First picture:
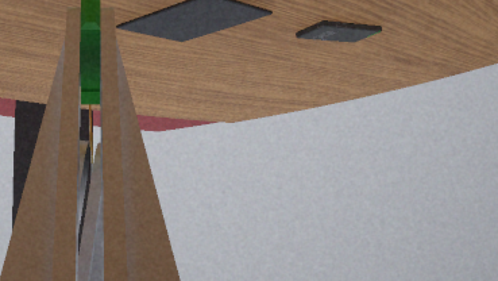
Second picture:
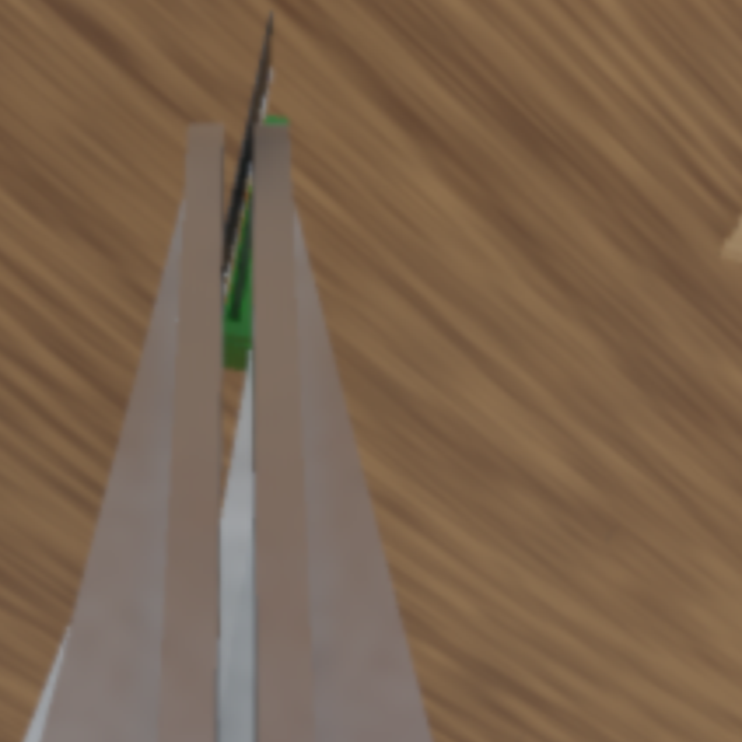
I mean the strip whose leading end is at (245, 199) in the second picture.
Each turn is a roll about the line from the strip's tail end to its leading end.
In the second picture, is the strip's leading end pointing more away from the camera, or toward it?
away
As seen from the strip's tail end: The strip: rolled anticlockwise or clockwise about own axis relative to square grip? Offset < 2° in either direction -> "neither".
clockwise
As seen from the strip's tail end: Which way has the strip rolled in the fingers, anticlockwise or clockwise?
clockwise
